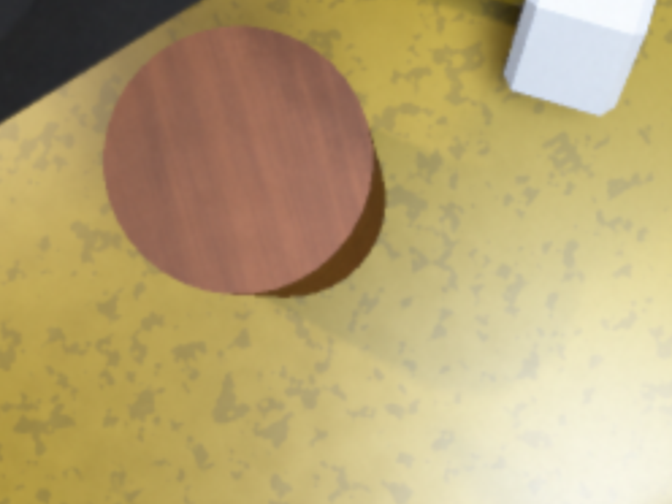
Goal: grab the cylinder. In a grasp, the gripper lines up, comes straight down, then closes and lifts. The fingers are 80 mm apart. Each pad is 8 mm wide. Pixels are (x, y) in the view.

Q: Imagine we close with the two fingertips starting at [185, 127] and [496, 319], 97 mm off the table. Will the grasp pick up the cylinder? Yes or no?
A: No
